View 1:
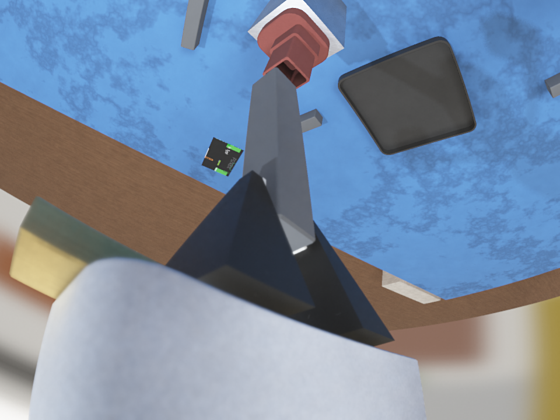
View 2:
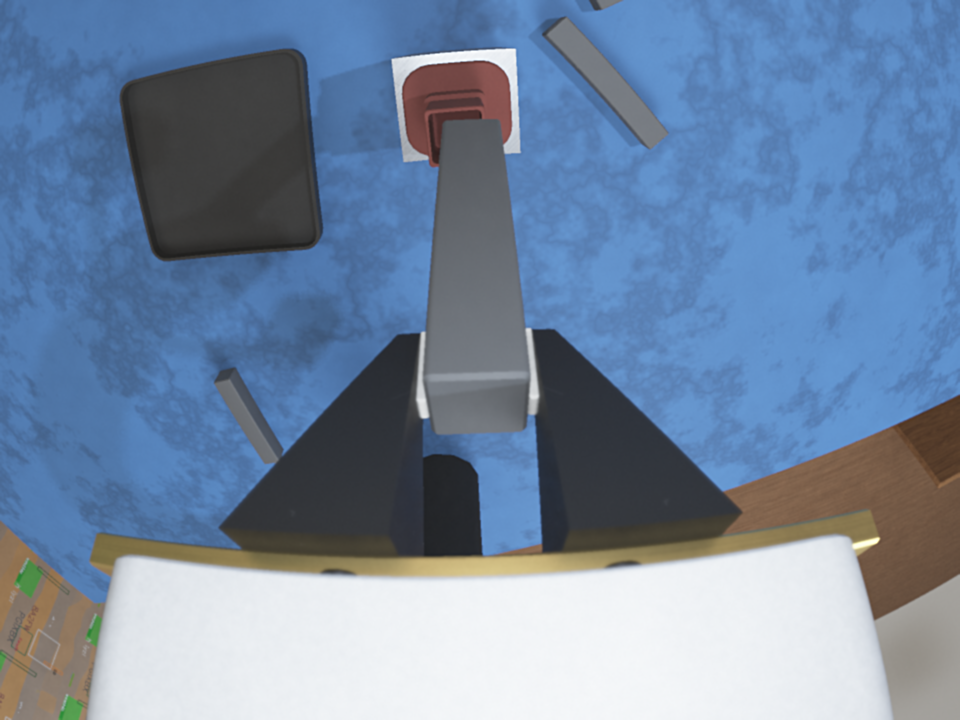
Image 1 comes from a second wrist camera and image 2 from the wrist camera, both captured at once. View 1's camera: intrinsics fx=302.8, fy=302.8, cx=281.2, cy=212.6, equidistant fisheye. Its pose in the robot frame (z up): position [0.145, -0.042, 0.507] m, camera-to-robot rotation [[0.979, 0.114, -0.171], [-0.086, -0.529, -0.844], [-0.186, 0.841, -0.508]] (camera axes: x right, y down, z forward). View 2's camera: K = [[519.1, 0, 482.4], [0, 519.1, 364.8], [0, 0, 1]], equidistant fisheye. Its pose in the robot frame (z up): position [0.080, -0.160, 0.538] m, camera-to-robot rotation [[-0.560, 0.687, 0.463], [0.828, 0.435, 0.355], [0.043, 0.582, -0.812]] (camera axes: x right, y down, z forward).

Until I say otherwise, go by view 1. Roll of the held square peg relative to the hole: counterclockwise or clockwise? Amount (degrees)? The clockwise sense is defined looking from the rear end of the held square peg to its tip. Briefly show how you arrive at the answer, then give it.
Across its tip, its midline runs from (263, 94) to (285, 77)
Matched to the hole, that would run from (263, 95) to (285, 77)
So it's rolled about 2° clockwise
Final answer: clockwise, 2 degrees
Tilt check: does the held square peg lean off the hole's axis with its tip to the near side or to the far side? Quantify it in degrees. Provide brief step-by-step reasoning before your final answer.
If it were straight, the held square peg would be seen about 37° from end-on
It's seen about 26° from end-on
Its rear end leans 37 - 26 = 11° to the near side, so its tip points to the far side
Final answer: far side, 11 degrees
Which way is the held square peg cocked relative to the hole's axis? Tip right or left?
left
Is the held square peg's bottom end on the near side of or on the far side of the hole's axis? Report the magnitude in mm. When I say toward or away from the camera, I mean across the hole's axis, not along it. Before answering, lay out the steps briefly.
Tip at (274, 86), hole at (285, 77)
Gap along the axis ≈ 15.9 mm
Pushed straight in, it lands at (279, 71)
Its miss has a component of 3.4 px to the near side
Scale that way ≈ 1.35 px/mm
Offset = 3.4 / 1.35 = 2.5 mm
Final answer: near side, 2.5 mm
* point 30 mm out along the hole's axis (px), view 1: (275, 107)
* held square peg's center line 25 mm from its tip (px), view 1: (274, 108)
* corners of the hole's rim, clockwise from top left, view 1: (264, 74), (286, 58), (307, 80), (284, 94)
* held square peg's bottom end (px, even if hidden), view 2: (472, 143)
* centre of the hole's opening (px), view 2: (456, 136)
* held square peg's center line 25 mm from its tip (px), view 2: (473, 181)
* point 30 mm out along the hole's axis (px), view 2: (456, 154)
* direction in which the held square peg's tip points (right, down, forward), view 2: [-0.02, -0.77, 0.64]
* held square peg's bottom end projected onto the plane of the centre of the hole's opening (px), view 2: (471, 135)
